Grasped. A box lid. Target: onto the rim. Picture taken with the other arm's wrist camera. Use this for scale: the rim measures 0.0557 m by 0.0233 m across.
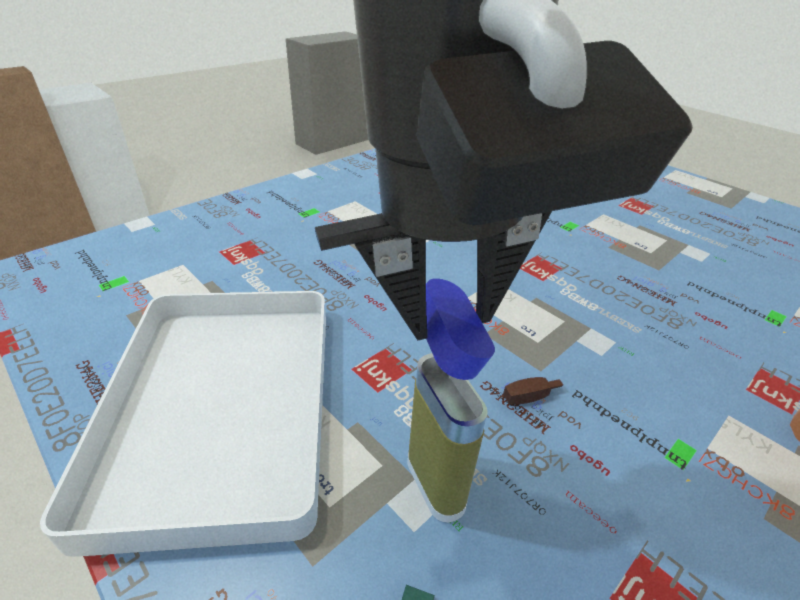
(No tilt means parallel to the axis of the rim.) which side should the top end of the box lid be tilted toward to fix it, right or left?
left
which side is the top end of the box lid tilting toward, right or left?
right
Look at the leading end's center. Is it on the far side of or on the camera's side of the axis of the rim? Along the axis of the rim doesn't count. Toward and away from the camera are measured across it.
Far side
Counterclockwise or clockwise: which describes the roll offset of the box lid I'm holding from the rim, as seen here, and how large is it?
Clockwise, 5°.
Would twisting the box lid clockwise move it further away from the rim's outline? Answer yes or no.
Yes
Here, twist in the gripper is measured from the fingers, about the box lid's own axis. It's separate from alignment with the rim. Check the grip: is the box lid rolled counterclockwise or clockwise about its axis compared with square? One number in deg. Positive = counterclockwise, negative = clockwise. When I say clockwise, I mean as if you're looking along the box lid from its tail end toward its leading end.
-1
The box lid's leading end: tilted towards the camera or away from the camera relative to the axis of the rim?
Towards
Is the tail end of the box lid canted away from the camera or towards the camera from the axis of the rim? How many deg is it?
Away, 4 degrees
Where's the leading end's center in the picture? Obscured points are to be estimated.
[444, 337]
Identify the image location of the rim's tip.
[450, 386]
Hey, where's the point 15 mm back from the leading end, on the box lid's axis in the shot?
[457, 318]
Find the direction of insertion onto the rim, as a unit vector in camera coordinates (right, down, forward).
[-0.04, 0.78, 0.62]
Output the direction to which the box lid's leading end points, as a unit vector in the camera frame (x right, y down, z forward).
[-0.41, 0.72, 0.56]
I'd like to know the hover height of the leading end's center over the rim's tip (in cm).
2.51 cm
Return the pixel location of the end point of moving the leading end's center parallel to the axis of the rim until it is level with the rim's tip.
[440, 369]
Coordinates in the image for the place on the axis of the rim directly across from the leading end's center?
[455, 354]
